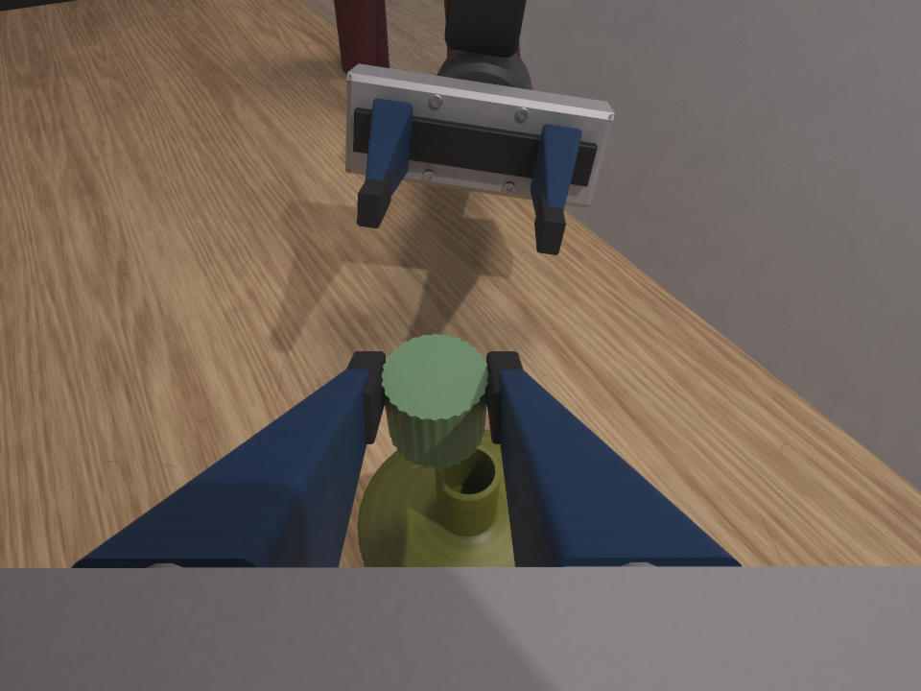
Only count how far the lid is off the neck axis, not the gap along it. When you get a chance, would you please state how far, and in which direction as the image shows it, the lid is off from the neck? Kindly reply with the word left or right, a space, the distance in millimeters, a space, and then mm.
left 7 mm

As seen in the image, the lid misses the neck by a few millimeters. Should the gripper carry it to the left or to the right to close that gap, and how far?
To the right, 7 mm

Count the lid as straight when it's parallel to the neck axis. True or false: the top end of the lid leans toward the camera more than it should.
True

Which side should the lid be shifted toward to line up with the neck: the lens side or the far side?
the far side
